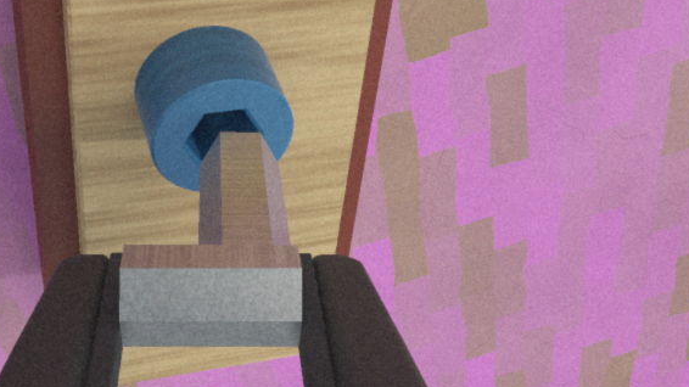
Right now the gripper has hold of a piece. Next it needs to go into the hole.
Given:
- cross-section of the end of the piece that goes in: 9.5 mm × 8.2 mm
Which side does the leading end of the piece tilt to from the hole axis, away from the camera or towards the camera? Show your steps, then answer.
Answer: If it were straight, the piece would be seen about 45° from end-on
It's seen about 22° from end-on
Its rear end leans 45 - 22 = 23° towards the camera, so its leading end points away from the camera
Answer: Away
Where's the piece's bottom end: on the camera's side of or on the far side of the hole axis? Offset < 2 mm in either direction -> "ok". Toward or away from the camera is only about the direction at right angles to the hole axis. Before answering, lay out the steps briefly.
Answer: Leading end at (239, 162), hole at (223, 140)
Gap along the axis ≈ 12.6 mm
Pushed straight in, it lands at (215, 98)
Its miss has a component of 41.5 px towards the camera
Scale that way ≈ 5.65 px/mm
Offset = 41.5 / 5.65 = 7.3 mm
Answer: Camera's side
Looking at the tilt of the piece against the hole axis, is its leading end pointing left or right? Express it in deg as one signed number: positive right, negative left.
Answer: 6
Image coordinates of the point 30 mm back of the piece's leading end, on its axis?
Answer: (246, 279)
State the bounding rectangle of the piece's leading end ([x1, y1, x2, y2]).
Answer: [207, 135, 271, 189]
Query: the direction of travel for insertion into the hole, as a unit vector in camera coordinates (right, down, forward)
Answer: [-0.23, -0.67, 0.70]
